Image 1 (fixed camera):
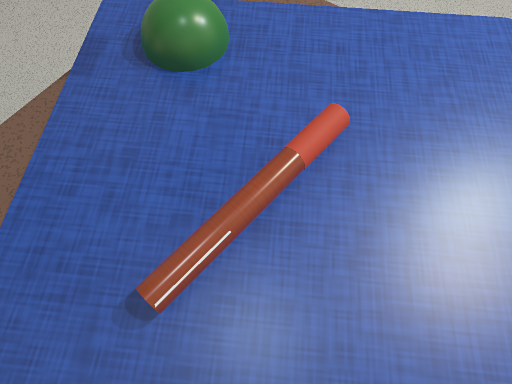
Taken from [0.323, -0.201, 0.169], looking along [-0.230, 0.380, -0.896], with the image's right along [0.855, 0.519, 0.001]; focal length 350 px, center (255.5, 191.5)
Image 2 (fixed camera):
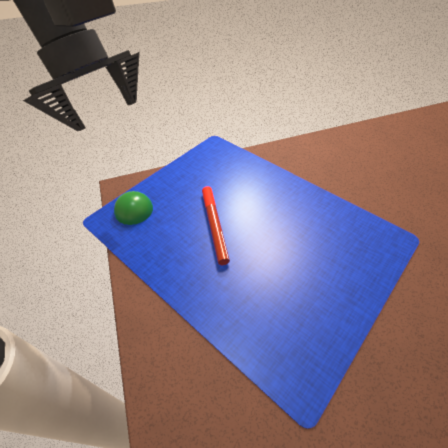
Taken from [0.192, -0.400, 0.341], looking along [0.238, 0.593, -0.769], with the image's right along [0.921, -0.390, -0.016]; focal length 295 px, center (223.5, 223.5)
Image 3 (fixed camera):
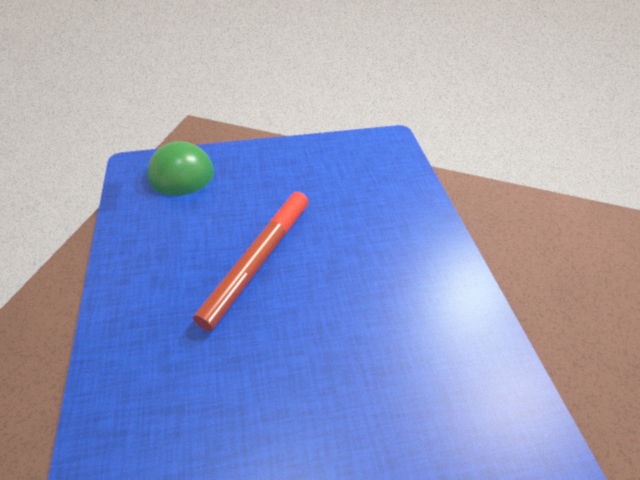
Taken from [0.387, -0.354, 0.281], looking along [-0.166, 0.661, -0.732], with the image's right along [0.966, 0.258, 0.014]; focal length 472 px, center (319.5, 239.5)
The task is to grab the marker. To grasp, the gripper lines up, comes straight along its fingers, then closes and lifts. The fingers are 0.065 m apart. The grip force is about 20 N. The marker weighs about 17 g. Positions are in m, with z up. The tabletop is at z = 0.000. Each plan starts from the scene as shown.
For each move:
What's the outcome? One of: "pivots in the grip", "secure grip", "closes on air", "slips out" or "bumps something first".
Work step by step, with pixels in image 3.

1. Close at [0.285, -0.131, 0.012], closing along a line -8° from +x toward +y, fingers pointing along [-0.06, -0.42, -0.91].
Open fingertips: [223, 235] and [298, 261]
Their height above the table: 0.012 m
Way in: clear.
The fingers overlap it by 0.008 m from their tips.
Width at the pads: 0.015 m
Once gripped, the pads press on it about 15° from head-on.
Weight: about 17 g
Center of mass: [257, 253]
The pads can hold that.
Answer: secure grip

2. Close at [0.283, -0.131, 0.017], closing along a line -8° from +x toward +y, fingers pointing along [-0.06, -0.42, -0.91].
Open fingertips: [220, 229] and [296, 255]
Their height above the table: 0.017 m
Way in: clear.
The fingers overlap it by 0.002 m from their tips.
They meet a corner or a slope.
That's too steep for friction to hold.
Answer: slips out

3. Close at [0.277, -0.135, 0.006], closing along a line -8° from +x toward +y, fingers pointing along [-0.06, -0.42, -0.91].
Open fingertips: [213, 242] and [287, 267]
Their height above the table: 0.006 m
Way in: clear.
The fingers overlap it by 0.014 m from their tips.
Width at the pads: 0.015 m
Once gripped, the pads press on it head-on.
Weight: about 17 g
Center of mass: [257, 253]
The pads can hold that.
Answer: secure grip

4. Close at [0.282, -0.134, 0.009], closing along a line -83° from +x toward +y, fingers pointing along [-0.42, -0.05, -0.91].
Open fingertips: [245, 285] and [265, 222]
Their height above the table: 0.009 m
Way in: a finger hits the marker at [276, 216].
Answer: bumps something first

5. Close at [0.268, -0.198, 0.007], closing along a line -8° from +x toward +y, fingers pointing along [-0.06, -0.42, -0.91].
Open fingertips: [164, 301] and [246, 333]
Their height above the table: 0.007 m
Way in: clear.
The fingers overlap it by 0.013 m from their tips.
Width at the pads: 0.016 m
Once gripped, the pads press on it about 5° from head-on.
Weight: about 17 g
Center of mass: [257, 253]
The pads can hold that.
Answer: secure grip
